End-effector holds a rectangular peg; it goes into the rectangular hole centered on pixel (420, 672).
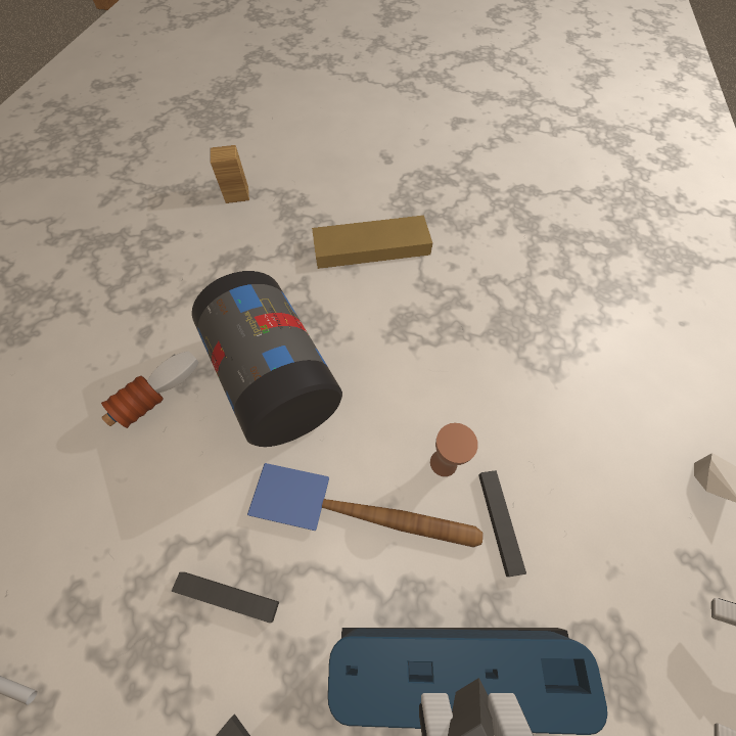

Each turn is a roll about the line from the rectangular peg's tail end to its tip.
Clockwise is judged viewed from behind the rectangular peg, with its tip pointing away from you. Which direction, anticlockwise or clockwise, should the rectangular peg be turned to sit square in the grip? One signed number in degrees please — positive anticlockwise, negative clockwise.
-27
